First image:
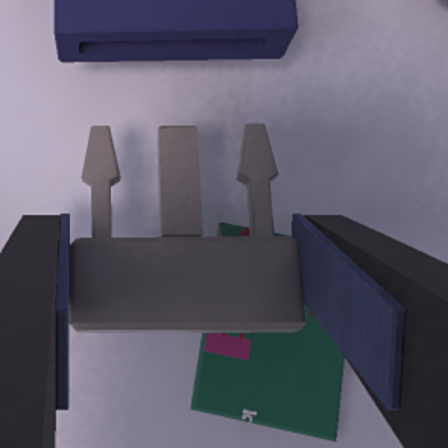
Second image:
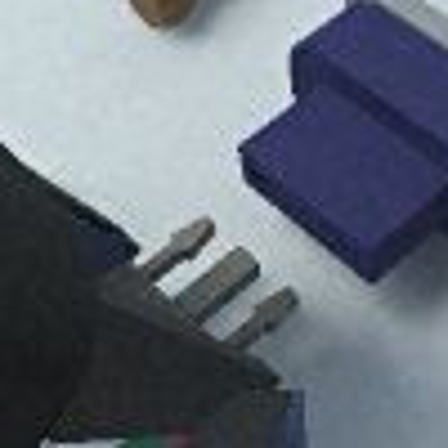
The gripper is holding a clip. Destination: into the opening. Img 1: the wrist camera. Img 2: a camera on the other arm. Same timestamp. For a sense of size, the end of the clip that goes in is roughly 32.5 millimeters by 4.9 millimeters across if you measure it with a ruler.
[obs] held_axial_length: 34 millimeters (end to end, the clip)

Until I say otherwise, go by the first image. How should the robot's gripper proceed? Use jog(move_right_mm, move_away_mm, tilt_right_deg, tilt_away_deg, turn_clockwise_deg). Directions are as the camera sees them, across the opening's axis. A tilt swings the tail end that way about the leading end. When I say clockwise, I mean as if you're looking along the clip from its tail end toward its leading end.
jog(0.0, -0.2, 0, 1, 0)
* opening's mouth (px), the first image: (172, 46)
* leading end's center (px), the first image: (176, 129)
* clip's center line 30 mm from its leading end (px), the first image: (185, 308)
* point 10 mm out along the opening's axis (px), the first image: (175, 99)
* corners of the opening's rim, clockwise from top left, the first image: (78, 41), (270, 38), (264, 51), (79, 54)
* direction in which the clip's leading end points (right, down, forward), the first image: [0.00, -0.94, 0.34]
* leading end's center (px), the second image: (251, 259)
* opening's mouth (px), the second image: (303, 215)
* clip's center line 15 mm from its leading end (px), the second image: (198, 302)
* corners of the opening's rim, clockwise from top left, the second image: (250, 166), (357, 252), (358, 266), (253, 181)
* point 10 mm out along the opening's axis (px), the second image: (269, 243)
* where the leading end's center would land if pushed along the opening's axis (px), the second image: (303, 215)
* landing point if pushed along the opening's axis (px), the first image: (172, 46)
